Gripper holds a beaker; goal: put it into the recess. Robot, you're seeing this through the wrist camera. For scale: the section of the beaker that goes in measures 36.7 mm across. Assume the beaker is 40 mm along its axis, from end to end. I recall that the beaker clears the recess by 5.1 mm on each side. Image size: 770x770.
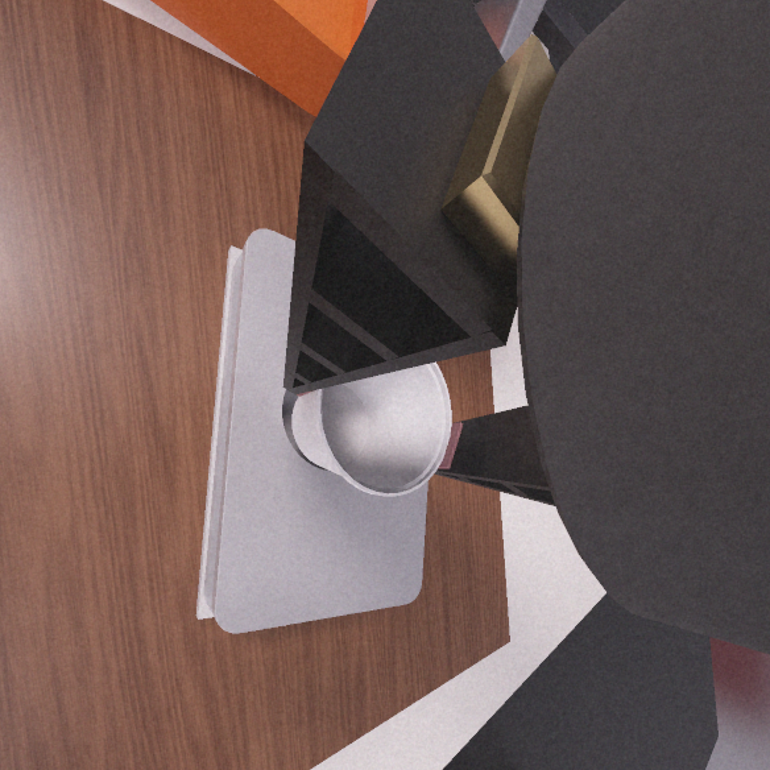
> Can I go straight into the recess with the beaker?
Yes. It's lined up and straight, so slide it straight in.
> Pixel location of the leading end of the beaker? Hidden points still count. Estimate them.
(333, 424)
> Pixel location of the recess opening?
(334, 415)
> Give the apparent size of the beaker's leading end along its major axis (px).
89 px
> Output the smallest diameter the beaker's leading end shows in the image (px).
76 px
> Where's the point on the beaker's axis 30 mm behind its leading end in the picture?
(375, 415)
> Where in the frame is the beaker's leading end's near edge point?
(293, 433)
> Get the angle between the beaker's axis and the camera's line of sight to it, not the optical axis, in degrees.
30°
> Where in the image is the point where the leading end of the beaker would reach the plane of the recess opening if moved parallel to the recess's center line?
(331, 424)
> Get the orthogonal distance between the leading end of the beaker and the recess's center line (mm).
4.2 mm
